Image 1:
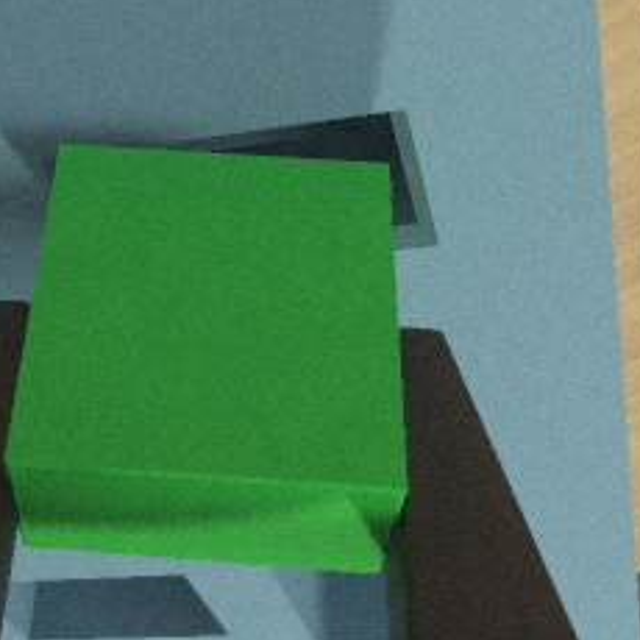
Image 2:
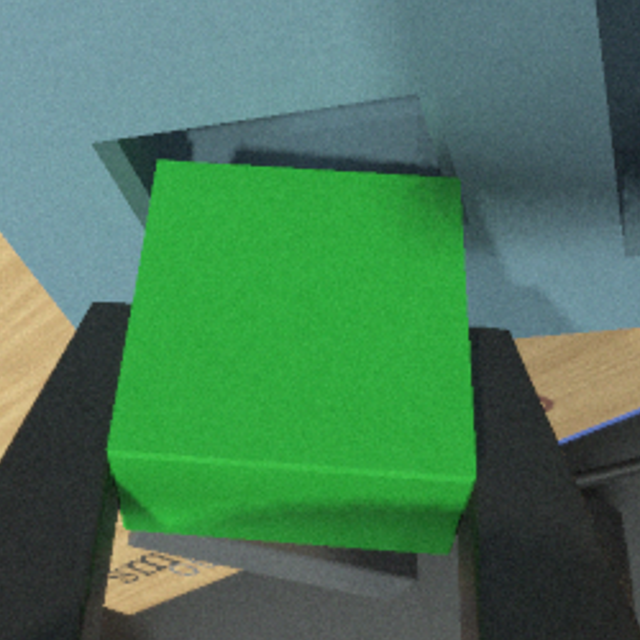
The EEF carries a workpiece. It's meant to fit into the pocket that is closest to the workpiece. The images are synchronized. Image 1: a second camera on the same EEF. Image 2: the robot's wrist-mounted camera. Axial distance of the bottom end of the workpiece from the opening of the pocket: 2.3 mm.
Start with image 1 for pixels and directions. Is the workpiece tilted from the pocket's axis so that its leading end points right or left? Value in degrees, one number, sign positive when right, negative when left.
0
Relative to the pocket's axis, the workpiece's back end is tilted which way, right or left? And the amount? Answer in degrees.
0 degrees
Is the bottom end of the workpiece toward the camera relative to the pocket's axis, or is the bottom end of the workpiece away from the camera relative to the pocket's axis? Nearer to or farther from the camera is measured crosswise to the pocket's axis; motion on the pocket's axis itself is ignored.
toward
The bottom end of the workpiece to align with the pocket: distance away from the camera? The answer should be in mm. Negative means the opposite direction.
+2.8
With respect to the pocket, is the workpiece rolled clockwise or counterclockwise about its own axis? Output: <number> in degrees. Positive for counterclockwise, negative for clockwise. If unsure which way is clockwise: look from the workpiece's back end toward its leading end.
-17
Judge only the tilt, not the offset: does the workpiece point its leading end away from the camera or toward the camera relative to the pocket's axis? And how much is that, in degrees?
0 degrees
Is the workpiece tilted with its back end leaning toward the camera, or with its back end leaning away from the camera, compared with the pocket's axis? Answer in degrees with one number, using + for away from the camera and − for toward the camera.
0
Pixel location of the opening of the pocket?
(243, 204)
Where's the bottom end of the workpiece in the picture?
(220, 203)
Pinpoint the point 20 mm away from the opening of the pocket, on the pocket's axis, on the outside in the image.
(237, 359)
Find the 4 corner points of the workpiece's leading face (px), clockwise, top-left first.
(64, 143), (384, 163), (363, 259), (73, 240)
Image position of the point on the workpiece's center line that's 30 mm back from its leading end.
(205, 456)
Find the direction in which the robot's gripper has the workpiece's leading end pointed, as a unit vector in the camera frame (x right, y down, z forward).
[0.08, -0.75, 0.66]
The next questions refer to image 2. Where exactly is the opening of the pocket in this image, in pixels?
(284, 184)
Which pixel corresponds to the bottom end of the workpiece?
(305, 215)
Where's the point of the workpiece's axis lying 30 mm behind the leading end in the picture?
(291, 446)
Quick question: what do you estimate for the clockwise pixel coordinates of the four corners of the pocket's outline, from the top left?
(112, 151), (418, 106), (450, 216), (172, 250)
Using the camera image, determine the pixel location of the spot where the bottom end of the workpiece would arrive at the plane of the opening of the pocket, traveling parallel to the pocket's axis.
(305, 200)
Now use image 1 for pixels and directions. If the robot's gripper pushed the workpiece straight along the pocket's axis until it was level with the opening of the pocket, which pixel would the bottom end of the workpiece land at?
(221, 187)
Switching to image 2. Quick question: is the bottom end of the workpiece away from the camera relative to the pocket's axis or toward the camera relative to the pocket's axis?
away
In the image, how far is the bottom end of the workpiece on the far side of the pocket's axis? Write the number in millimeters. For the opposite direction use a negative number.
+2.8
